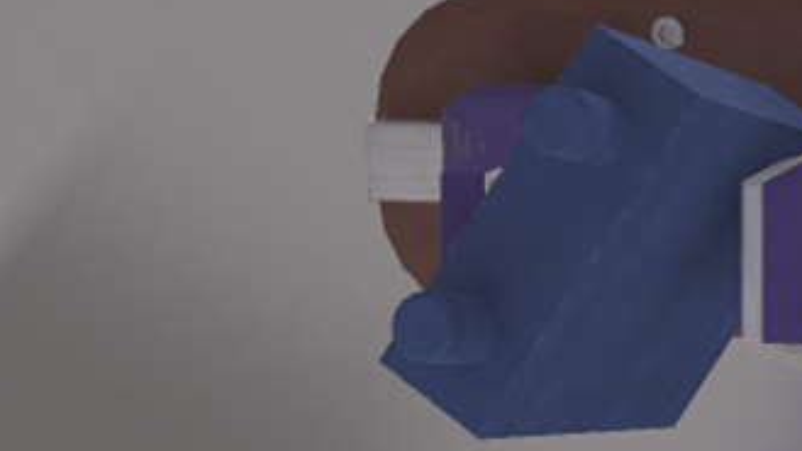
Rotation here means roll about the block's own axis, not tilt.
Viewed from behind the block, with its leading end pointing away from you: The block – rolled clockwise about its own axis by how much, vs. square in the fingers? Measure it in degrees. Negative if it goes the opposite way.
-32
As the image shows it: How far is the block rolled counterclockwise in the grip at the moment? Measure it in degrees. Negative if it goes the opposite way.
-32
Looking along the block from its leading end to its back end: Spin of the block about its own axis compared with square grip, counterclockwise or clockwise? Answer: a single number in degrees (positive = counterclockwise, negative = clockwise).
-32
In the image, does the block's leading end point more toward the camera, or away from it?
Toward
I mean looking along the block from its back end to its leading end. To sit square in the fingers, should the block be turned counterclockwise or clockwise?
Clockwise
